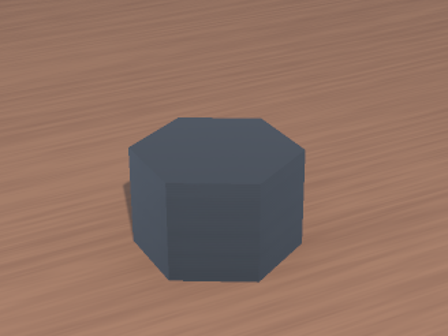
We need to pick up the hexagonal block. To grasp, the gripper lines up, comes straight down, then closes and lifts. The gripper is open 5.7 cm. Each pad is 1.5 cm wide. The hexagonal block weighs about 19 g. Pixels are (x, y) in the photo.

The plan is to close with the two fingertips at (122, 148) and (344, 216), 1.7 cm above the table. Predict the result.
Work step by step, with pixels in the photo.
Way in: clear.
The fingers overlap it by 0.6 cm from their tips.
Width at the pads: 3.2 cm
Once gripped, the pads press on it head-on.
Weight: about 19 g
Center of mass: (216, 196), 0.1 cm horizontally from the middle of where it's gripped
The pads can hold that.
Answer: It's held firmly, and lifts cleanly.
